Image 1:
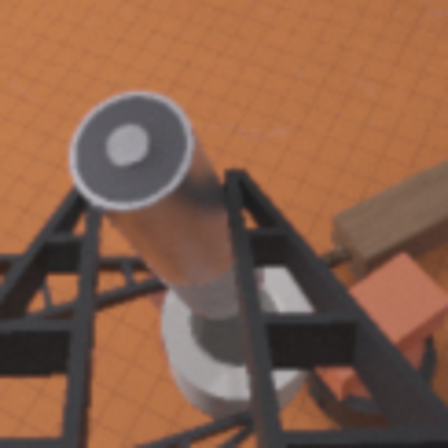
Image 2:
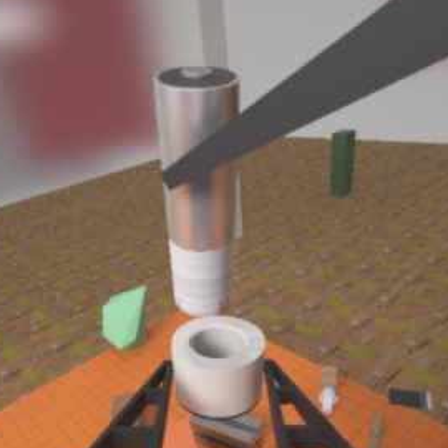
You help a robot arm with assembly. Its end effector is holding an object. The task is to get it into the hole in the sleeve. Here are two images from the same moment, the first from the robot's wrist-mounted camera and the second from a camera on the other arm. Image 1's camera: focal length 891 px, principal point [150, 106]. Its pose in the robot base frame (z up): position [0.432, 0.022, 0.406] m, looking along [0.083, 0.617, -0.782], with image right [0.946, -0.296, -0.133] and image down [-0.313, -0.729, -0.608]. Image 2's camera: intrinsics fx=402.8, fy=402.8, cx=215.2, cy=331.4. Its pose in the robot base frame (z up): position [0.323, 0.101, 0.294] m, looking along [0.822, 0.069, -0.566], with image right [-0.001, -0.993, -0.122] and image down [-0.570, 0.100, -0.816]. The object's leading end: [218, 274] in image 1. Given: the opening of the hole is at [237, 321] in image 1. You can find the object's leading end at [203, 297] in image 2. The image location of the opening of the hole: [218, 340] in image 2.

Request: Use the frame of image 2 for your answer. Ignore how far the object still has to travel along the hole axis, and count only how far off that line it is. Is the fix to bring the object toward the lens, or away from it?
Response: Away from the lens, 2 mm.
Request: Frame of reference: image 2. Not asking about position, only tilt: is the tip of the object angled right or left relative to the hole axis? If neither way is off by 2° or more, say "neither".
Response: neither
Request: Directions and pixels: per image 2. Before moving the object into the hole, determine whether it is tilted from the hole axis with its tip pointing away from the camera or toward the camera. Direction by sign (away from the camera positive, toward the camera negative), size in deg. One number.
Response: 11
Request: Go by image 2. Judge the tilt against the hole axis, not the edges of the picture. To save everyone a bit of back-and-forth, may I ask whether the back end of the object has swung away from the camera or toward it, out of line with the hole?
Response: Toward
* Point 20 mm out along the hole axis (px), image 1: [236, 292]
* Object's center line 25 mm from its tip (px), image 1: [193, 238]
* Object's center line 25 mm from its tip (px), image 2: [201, 237]
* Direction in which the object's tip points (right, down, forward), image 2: [0.00, 0.70, 0.71]
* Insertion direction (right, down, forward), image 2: [0.01, 0.83, 0.56]
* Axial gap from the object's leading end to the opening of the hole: 21 mm
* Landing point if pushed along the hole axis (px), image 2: [205, 344]
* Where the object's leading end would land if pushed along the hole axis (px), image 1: [221, 305]
